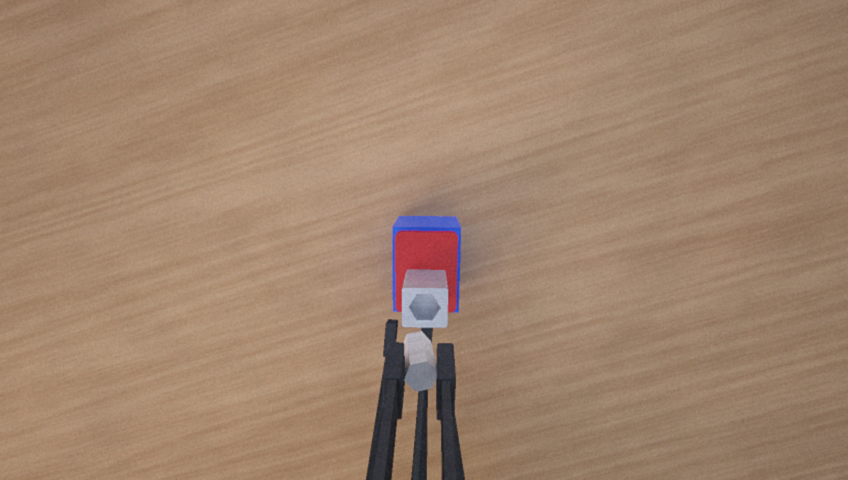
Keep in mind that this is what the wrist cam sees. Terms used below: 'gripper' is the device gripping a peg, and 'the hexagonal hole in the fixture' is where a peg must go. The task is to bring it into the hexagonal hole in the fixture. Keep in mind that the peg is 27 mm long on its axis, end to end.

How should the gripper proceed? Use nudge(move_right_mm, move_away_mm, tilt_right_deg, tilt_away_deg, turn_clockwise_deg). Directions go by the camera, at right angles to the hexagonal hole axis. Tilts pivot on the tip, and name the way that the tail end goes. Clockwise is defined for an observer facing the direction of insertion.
nudge(2.6, -9.8, -6, 0, 11)
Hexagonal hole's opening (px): (424, 307)
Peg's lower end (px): (416, 344)
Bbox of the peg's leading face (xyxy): [402, 331, 430, 357]
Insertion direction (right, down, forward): [0.02, -0.19, 0.98]
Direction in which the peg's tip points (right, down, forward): [-0.09, -0.20, 0.98]
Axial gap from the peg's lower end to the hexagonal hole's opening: 18.6 mm
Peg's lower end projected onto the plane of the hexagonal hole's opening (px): (417, 327)
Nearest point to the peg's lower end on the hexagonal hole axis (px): (423, 323)
